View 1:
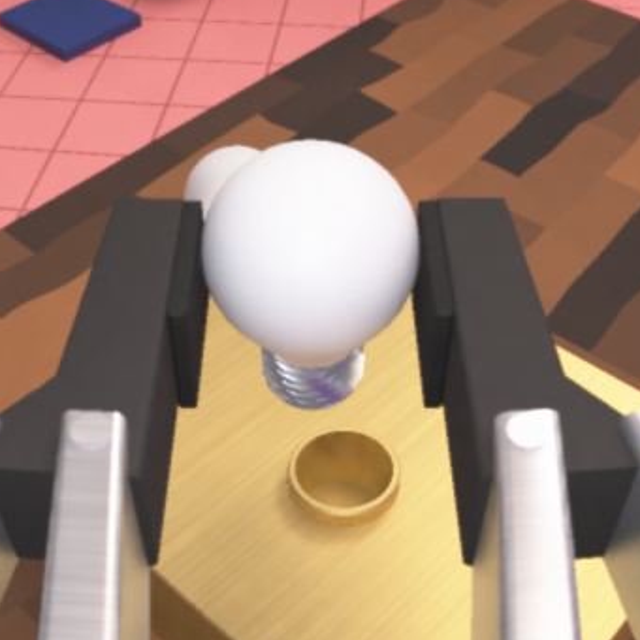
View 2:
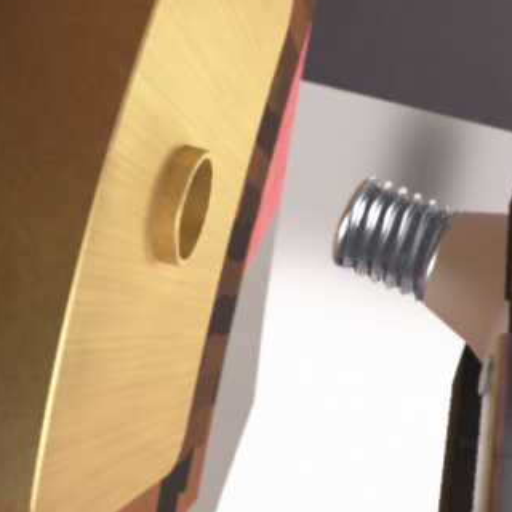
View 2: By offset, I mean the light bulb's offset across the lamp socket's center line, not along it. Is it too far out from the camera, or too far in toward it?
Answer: Too far in toward the camera, 3.6 mm.

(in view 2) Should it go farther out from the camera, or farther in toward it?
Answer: Farther out from the camera, 3.6 mm.

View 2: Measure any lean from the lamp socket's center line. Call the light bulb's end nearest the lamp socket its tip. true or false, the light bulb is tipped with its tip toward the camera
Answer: false

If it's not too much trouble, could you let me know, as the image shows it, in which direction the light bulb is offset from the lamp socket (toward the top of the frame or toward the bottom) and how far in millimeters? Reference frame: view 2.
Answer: Toward the top of the frame, 4.7 mm

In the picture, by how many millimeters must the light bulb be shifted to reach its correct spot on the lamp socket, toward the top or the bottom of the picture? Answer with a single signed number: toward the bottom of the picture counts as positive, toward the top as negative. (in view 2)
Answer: +4.7 mm

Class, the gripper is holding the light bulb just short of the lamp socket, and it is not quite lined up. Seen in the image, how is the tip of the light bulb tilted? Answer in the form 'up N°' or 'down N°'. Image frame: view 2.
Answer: up 9°
